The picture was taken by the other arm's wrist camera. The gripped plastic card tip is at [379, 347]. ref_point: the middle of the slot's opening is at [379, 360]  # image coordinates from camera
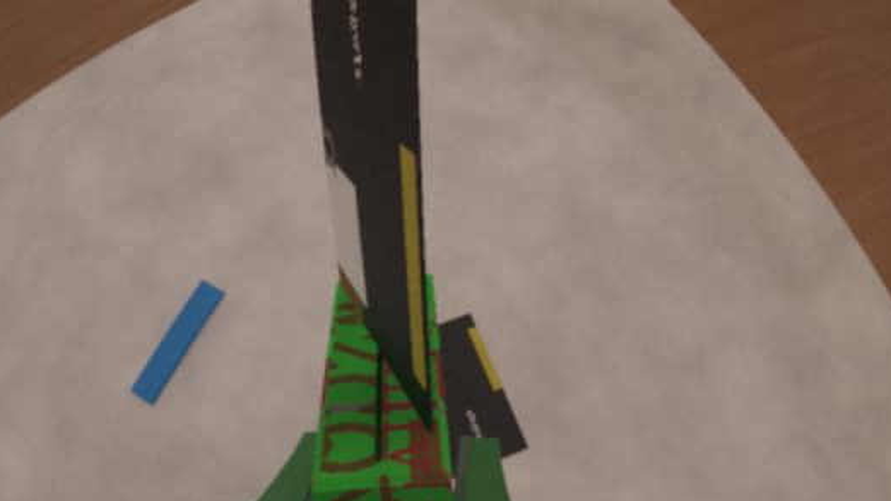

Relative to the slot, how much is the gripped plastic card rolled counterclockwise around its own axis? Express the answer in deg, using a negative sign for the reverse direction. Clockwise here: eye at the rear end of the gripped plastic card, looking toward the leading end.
19.6
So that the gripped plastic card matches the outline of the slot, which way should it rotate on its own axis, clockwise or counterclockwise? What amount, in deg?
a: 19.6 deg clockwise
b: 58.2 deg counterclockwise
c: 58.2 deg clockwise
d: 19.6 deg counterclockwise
a
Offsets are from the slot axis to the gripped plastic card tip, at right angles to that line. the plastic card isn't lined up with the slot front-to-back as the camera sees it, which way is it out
back, away from the camera
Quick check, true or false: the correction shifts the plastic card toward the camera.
True
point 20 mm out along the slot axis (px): [370, 271]
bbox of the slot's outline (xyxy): [374, 290, 384, 456]
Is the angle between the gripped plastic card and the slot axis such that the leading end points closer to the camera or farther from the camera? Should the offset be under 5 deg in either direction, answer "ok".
ok
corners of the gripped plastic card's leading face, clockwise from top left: [341, 288], [345, 287], [430, 427], [425, 428]
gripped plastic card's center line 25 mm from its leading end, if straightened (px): [368, 234]
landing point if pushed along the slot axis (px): [379, 351]
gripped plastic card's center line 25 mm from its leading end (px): [368, 233]
